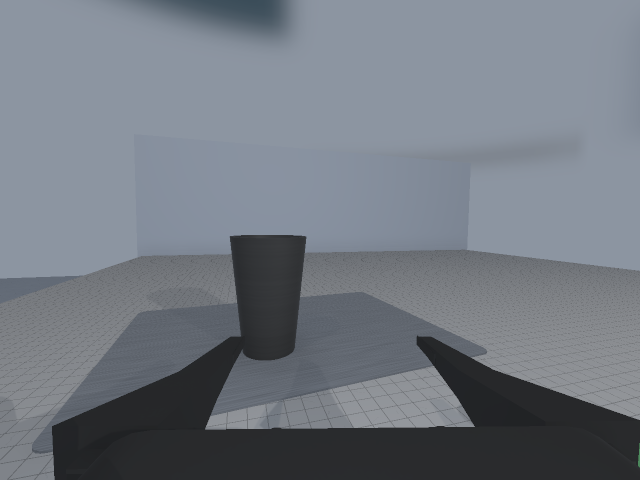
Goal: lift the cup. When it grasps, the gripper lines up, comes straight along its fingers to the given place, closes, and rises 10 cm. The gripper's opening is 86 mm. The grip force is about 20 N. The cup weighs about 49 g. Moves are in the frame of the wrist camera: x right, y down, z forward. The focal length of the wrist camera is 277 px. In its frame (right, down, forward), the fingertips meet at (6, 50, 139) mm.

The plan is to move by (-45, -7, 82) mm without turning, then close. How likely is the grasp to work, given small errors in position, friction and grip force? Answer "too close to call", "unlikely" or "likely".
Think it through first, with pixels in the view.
Open fingertips: (216, 294) and (325, 294)
Their height above the table: 47 mm
Way in: clear.
The fingers overlap it by 19 mm from their tips.
Width at the pads: 48 mm
Once gripped, the pads press on it about 20° from head-on.
Weight: about 49 g
Center of mass: (269, 294)
The pads can hold that.
Answer: likely

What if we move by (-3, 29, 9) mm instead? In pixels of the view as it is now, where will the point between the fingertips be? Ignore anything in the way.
(325, 387)

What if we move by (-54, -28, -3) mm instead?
(220, 285)

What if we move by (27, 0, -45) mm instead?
(415, 388)

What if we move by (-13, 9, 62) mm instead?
(309, 322)

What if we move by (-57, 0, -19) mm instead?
(201, 356)

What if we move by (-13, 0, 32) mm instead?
(308, 321)

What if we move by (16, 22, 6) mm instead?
(362, 378)

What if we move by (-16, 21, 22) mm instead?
(301, 362)
